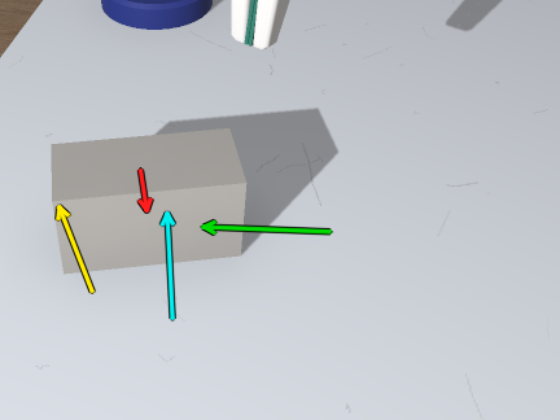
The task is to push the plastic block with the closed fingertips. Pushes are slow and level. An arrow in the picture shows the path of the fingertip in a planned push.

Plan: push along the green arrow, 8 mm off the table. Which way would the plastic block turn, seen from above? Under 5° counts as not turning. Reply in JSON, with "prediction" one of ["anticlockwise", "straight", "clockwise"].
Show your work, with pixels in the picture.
The push goes from [329, 231] to [203, 227].
In the picture, it goes mostly left.
The center of mass is at [147, 200]. Projected to the push's height, it's at [148, 224].
The push's line passes through the center of mass.
Pushing left, through the center of mass, slides it with almost no turn.
Answer: {"prediction": "straight"}
